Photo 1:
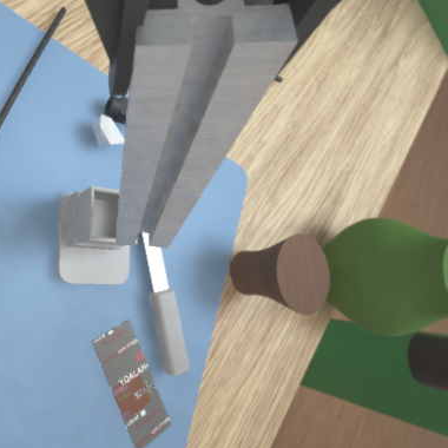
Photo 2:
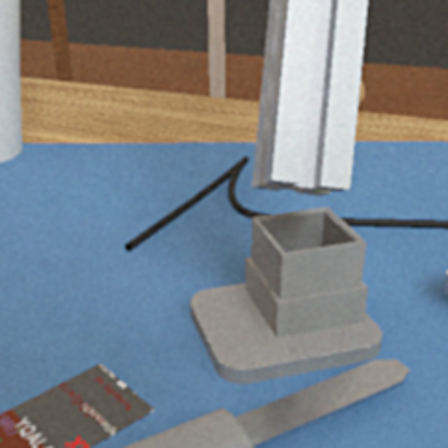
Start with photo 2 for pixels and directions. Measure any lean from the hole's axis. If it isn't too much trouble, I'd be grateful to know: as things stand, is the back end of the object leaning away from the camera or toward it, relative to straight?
Away
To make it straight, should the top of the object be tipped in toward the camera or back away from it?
It should be tipped 31 degrees in toward the camera.
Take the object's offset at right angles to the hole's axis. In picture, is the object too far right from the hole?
No
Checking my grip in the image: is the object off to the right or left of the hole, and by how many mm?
Left, 4.3 mm
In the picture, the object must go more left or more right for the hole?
More right
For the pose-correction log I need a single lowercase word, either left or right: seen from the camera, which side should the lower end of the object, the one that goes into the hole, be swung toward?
right
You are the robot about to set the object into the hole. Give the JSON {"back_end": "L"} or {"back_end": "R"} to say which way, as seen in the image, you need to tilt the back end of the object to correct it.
{"back_end": "L"}
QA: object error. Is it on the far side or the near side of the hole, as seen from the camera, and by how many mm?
Near side, 8.9 mm
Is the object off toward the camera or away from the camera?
toward the camera
